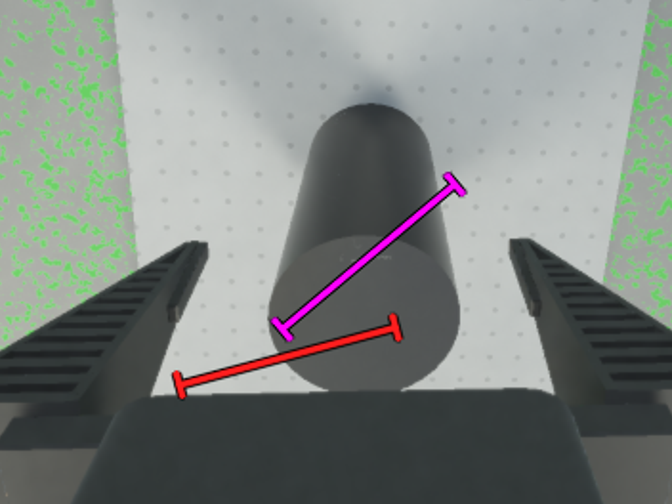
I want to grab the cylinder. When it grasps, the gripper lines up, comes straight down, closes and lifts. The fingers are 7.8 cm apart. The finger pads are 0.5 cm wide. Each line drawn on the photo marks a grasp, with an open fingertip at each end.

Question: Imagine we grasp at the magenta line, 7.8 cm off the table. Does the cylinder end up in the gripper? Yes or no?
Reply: Yes
